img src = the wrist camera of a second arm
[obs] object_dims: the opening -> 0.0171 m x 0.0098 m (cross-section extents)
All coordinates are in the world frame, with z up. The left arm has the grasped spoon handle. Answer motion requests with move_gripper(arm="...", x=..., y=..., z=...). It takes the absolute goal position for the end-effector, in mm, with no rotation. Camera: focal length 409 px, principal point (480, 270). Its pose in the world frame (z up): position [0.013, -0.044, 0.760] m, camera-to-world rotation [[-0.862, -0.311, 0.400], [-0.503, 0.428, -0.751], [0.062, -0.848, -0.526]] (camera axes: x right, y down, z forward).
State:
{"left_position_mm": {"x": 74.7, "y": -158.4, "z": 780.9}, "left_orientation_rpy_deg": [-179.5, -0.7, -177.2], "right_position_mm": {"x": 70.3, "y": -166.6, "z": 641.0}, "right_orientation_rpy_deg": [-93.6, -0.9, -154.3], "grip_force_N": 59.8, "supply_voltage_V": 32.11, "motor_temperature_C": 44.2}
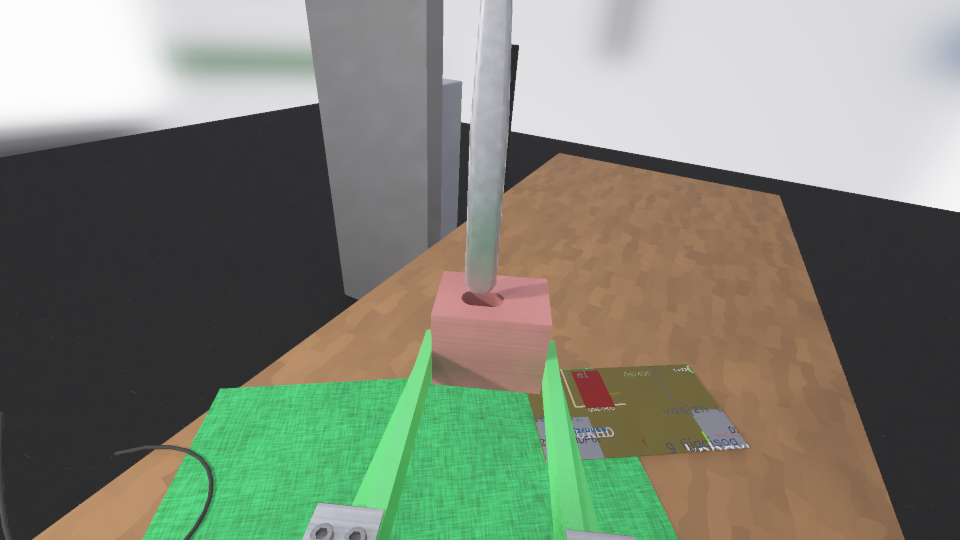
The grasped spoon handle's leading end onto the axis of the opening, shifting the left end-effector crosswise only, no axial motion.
move_gripper(arm="left", x=74.0, y=-160.0, z=780.9)
